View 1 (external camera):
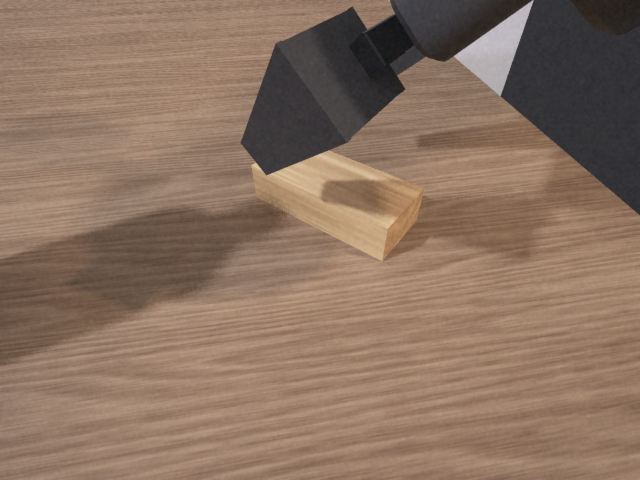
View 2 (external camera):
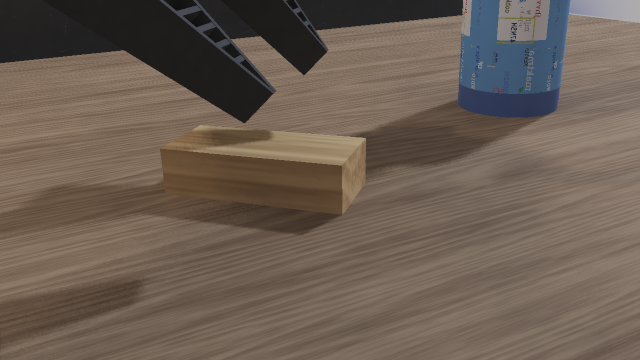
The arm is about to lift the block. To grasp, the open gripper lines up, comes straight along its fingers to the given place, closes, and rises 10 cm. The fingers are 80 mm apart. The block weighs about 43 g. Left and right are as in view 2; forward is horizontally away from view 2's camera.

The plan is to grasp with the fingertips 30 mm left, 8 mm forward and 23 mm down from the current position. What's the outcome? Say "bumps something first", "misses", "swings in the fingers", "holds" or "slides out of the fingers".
slides out of the fingers
